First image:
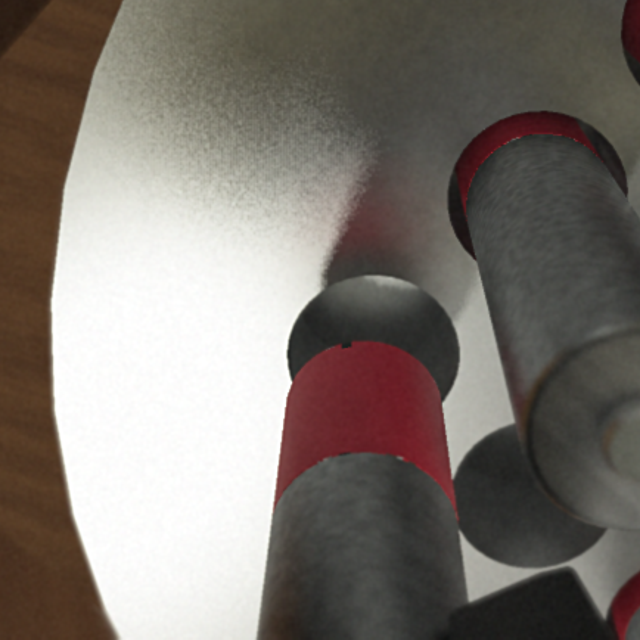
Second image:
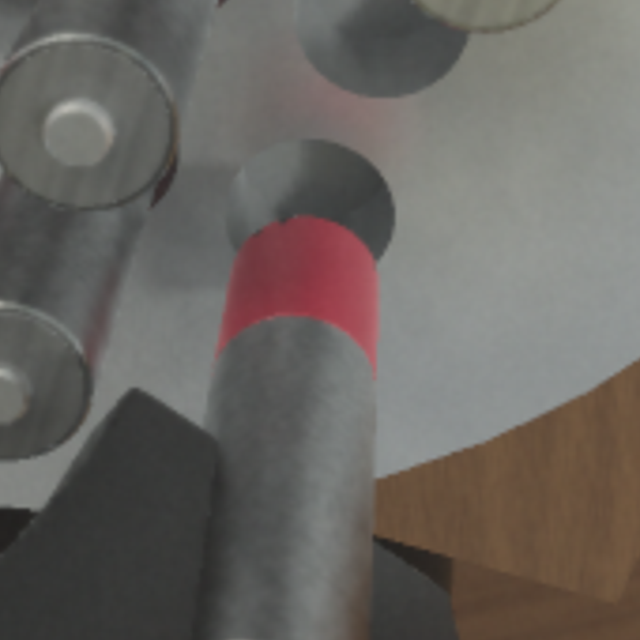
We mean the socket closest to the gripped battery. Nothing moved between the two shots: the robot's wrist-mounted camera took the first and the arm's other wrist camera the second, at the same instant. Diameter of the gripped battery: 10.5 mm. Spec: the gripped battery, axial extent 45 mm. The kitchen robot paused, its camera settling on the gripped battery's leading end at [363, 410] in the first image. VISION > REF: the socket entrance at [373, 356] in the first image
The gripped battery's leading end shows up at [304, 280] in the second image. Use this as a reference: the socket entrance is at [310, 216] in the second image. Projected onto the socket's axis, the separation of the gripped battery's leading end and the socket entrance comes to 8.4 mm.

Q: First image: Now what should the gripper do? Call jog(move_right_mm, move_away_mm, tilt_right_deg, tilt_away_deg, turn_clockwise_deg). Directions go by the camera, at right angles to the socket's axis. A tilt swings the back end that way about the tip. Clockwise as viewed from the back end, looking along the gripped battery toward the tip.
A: jog(0.7, 0.3, 0, 0, 0)
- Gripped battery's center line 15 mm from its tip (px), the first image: [364, 549]
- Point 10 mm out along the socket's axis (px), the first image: [374, 427]
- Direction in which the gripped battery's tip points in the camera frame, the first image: [-0.01, -0.26, 0.97]
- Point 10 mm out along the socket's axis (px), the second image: [303, 282]
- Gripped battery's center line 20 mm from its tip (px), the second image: [287, 444]
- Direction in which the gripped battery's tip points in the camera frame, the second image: [-0.01, -0.33, 0.94]
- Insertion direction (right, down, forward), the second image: [-0.01, -0.34, 0.94]
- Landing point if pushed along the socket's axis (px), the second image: [309, 225]
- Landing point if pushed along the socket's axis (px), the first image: [363, 352]
